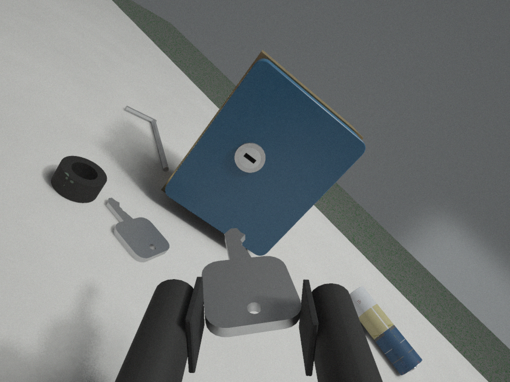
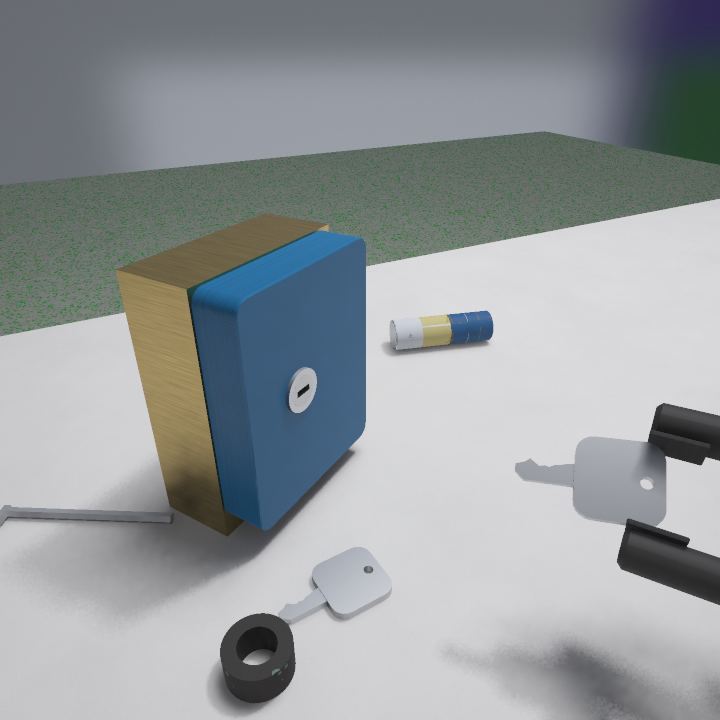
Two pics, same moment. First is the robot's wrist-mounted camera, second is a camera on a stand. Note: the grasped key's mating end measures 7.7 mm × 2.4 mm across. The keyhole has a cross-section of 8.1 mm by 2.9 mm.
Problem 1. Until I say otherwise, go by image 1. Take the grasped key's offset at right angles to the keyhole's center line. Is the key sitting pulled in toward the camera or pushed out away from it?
Pulled in toward the camera, 1.4 mm.
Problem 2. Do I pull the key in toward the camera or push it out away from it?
Push it out away from the camera, 1.4 mm.
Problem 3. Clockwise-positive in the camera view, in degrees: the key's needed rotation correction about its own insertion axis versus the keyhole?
36°
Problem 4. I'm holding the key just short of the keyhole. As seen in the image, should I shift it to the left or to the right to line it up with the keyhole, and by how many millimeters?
To the right, 1.7 mm
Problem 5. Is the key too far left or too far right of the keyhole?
left
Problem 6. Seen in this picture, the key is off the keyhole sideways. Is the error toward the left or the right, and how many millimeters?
Toward the left, 1.7 mm
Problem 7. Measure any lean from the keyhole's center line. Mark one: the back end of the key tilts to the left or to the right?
right
